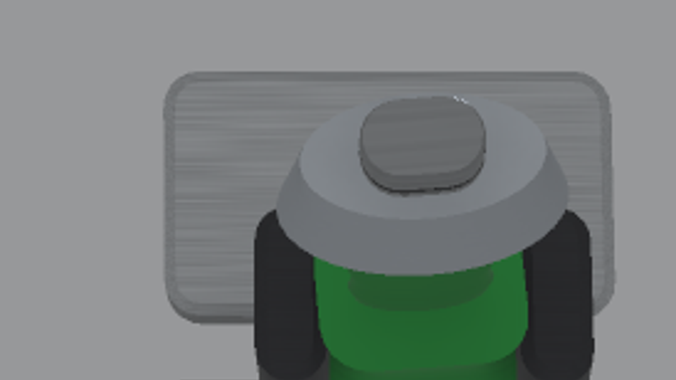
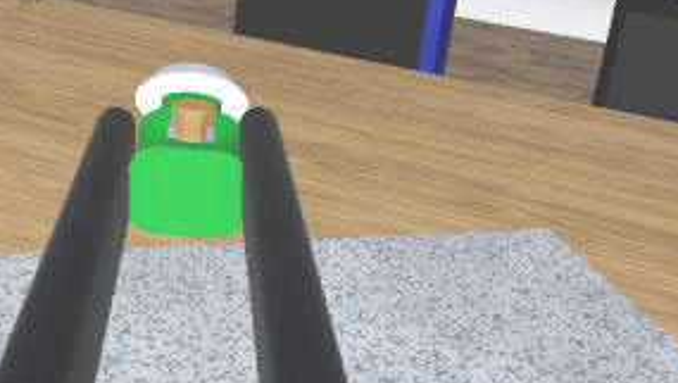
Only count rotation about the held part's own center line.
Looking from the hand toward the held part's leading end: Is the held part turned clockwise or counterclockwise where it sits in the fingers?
clockwise
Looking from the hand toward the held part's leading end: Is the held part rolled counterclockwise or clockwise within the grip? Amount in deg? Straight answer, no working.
clockwise, 5 degrees
